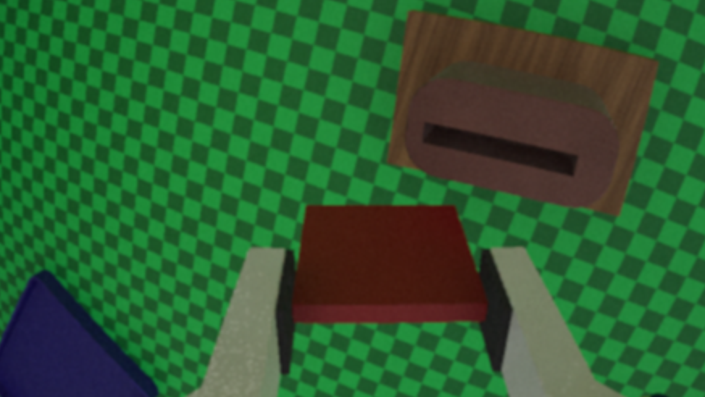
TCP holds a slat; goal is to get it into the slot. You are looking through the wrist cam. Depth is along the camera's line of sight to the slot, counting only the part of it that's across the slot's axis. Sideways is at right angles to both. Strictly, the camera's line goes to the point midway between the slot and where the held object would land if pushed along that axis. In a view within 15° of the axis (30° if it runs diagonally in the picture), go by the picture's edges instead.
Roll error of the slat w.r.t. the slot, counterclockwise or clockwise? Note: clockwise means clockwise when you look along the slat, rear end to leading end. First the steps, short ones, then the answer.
Across its leading end, its midline runs from (306, 212) to (454, 212)
Matched to the slot, that would run from (306, 205) to (453, 218)
So it's rolled about 6° counterclockwise
=> counterclockwise
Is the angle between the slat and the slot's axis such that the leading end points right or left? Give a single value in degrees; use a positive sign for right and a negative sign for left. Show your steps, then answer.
Leading end at (380, 212)
50 mm back along its center line: (389, 305)
If it were straight, that would be at (324, 283)
The difference has a component of 66.5 px right
At about 4.07 px/mm, that's 66.5 / 4.07 = 16.3 mm
Its rear end leans asin(16.3 / 50) = 19° that way, so its leading end points left
=> -19
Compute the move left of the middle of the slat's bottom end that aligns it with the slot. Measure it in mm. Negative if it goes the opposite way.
-21.7
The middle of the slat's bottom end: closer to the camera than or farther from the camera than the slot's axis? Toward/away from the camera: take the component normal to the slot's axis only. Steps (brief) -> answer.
Leading end at (380, 212), slot at (499, 148)
Gap along the axis ≈ 7.9 mm
Pushed straight in, it lands at (387, 203)
Its miss has a component of 105.5 px farther from the camera
Scale that way ≈ 2.95 px/mm
Offset = 105.5 / 2.95 = 35.8 mm
=> farther
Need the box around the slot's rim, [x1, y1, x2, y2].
[421, 121, 578, 176]
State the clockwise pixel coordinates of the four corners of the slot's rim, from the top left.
(424, 121), (578, 155), (573, 176), (421, 142)
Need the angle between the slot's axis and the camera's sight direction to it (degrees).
15
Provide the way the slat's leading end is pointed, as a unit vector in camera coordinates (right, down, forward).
[0.00, -0.45, 0.89]
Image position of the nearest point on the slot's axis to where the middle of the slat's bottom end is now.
(497, 155)
